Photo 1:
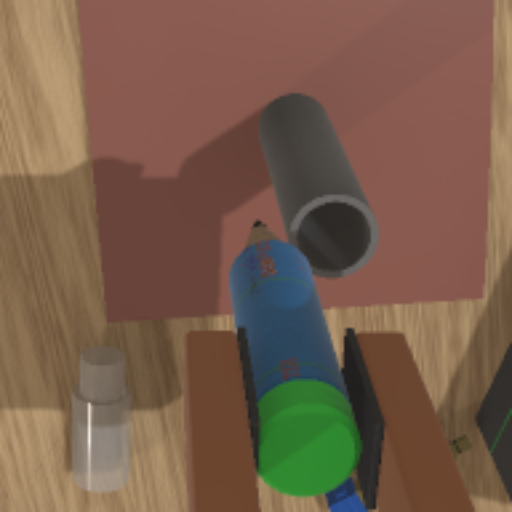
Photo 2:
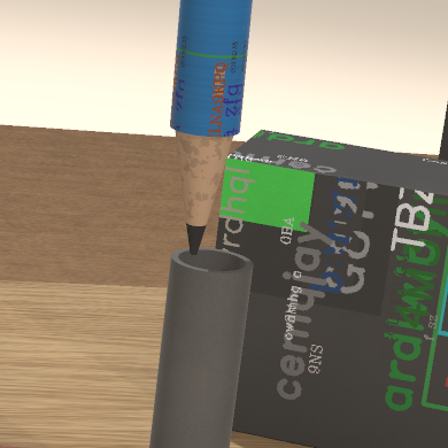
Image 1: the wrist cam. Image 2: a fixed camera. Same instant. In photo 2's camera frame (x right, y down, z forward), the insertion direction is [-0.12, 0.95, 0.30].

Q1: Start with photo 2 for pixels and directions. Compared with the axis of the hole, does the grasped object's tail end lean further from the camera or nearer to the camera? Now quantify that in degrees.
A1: 0.6° nearer
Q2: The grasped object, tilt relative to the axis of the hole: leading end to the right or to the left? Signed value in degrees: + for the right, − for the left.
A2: 1.5
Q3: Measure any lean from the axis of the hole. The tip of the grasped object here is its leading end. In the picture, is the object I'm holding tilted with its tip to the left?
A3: No
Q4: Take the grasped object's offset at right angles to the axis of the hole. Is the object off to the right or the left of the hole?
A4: It's off to the left.
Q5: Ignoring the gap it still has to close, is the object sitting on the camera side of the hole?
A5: Yes
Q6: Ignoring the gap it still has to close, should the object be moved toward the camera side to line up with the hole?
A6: No
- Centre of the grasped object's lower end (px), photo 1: [258, 223]
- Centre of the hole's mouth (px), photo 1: [334, 236]
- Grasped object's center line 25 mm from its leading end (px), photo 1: [268, 270]
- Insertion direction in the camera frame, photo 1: [0.00, -0.43, 0.90]
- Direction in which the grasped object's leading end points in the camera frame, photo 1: [0.01, -0.41, 0.91]
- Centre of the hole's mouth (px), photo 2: [212, 260]
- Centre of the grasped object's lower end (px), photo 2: [193, 254]
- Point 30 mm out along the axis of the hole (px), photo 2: [227, 137]
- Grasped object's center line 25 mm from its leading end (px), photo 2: [203, 146]
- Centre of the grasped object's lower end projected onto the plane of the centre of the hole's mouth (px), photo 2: [190, 279]
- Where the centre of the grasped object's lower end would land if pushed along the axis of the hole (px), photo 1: [255, 212]
